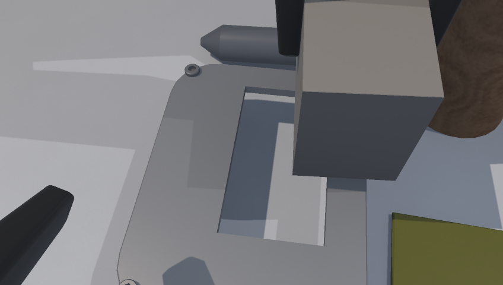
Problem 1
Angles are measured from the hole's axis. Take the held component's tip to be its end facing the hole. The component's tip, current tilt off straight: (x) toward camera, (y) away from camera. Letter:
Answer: y
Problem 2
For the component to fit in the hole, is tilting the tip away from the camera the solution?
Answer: No
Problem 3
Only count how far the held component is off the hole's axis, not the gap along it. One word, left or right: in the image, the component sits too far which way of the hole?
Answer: right
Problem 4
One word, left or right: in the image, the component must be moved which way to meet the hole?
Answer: left
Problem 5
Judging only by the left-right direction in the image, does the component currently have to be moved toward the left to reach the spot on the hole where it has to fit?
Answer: Yes
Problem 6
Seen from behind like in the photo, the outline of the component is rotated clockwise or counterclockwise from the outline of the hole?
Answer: counterclockwise
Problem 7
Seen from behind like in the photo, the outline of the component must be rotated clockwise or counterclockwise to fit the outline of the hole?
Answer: clockwise
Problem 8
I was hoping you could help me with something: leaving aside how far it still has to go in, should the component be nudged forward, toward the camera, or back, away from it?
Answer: forward
